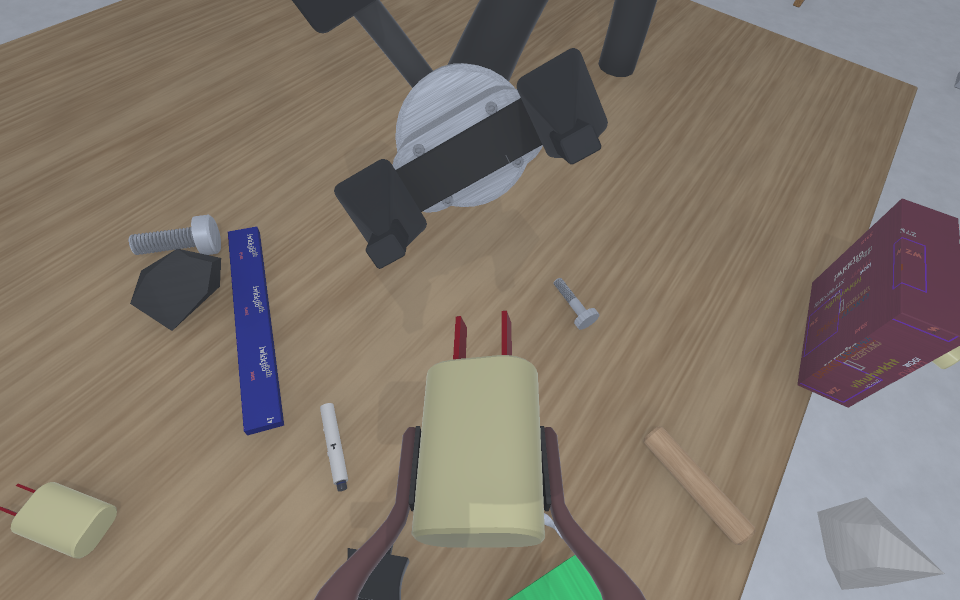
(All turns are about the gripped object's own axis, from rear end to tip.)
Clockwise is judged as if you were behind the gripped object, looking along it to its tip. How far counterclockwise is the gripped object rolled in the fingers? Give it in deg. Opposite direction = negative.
14

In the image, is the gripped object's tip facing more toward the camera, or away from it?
away

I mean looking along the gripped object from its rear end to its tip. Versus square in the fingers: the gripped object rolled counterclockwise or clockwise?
counterclockwise

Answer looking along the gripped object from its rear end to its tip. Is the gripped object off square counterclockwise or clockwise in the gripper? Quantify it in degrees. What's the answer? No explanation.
counterclockwise, 14 degrees

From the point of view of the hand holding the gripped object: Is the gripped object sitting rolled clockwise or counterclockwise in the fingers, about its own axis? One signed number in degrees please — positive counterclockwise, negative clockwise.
14
